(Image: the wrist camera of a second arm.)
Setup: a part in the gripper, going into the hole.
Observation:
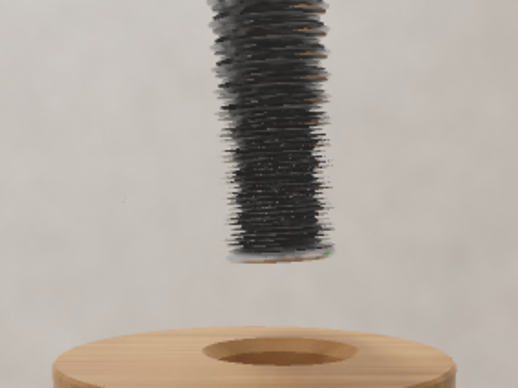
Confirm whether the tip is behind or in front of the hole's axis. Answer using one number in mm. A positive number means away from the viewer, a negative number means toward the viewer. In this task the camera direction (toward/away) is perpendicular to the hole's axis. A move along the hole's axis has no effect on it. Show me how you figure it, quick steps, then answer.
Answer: Tip at (280, 258), hole at (280, 350)
Gap along the axis ≈ 12.3 mm
Pushed straight in, it lands at (280, 330)
Its miss has a component of 20.2 px away from the viewer
Scale that way ≈ 1.01 px/mm
Offset = 20.2 / 1.01 = 20.0 mm
Final answer: 20.0
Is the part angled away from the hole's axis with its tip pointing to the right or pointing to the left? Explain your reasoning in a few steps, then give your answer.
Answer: Tip at (280, 258)
30 mm back along its center line: (271, 72)
If it were straight, that would be at (282, 71)
The difference has a component of 10.8 px to the left
At about 6.13 px/mm, that's 10.8 / 6.13 = 1.8 mm
Its tail end leans asin(1.8 / 30) = 3° that way, so its tip points to the right
Final answer: right
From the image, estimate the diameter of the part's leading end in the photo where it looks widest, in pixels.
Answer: 105
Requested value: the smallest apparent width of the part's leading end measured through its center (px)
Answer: 8
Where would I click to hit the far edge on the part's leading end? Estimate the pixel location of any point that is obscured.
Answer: (280, 255)
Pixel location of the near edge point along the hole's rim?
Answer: (280, 362)
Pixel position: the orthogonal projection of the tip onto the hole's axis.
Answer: (281, 269)
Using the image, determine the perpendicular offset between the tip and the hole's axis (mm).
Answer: 20.0
